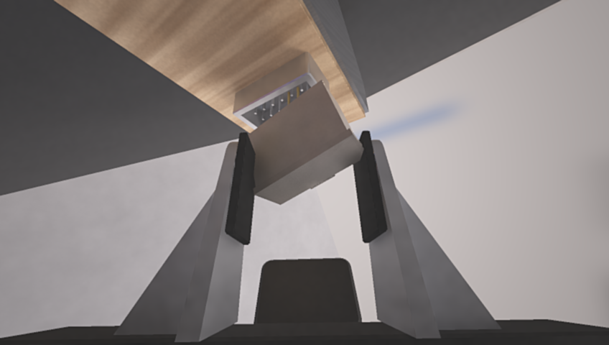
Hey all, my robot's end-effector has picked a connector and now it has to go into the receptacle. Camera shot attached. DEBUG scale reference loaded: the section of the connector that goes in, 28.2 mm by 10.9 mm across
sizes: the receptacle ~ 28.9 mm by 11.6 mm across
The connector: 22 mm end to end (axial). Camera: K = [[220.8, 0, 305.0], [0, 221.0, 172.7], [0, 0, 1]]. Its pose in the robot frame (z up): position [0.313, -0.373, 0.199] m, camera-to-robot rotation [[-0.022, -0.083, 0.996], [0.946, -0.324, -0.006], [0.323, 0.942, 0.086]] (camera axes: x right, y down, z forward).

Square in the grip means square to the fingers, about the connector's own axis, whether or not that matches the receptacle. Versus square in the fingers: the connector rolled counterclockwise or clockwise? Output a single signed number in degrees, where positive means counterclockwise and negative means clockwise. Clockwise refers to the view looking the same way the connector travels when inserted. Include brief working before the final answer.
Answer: Across its leading end, its midline runs from [258, 142] to [329, 91]
Square in the fingers, that would run from [247, 127] to [334, 110]
So it's rolled about 33° counterclockwise
Answer: 33
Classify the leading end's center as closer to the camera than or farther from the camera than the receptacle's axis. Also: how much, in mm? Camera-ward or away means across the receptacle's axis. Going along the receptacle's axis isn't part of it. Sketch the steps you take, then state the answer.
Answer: Leading end at [292, 118], receptacle at [280, 109]
Gap along the axis ≈ 10.4 mm
Pushed straight in, it lands at [291, 93]
Its miss has a component of 15.7 px closer to the camera
Scale that way ≈ 2.05 px/mm
Offset = 15.7 / 2.05 = 7.7 mm
Answer: Closer, 7.7 mm
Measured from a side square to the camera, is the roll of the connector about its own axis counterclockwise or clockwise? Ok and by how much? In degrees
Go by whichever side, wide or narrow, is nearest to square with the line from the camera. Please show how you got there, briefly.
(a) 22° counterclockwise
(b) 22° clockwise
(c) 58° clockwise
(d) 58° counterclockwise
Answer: Across its leading end, its midline runs from [258, 142] to [329, 91]
Square to the camera, that would run from [249, 132] to [334, 104]
So it's rolled about 22° counterclockwise
Answer: a
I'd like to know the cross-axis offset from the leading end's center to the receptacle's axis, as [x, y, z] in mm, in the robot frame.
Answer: [6.4, -5.2, 2.2]
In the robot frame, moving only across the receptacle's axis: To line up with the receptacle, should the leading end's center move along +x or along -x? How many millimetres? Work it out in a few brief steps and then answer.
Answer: Move right ≈ -3.8 mm, along [0.07, 0.94, 0.33]
Move farther from the camera ≈ 7.7 mm, along [0.86, -0.22, 0.45]
x: -3.8 × 0.07 + 7.7 × 0.86 = 6.4 mm
Answer: +x, 6.4 mm
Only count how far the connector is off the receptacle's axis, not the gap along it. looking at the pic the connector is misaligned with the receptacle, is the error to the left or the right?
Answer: to the right
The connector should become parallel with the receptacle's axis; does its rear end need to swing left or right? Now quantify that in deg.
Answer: Left, 12°
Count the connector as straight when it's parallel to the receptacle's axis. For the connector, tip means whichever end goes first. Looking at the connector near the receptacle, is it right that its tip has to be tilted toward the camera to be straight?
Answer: Yes
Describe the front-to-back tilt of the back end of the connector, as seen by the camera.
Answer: Leaning toward the camera
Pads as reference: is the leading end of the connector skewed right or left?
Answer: Left
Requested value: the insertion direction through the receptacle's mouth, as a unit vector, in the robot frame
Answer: [0.50, 0.26, -0.83]
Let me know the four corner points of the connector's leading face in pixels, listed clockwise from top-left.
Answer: [247, 134], [321, 78], [337, 102], [269, 149]
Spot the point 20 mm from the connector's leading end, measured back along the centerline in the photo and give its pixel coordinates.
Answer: [308, 169]
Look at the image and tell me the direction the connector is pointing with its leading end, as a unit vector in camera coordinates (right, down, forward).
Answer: [-0.26, -0.81, 0.53]
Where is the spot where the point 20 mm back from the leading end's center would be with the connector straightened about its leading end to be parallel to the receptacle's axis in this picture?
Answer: [292, 176]
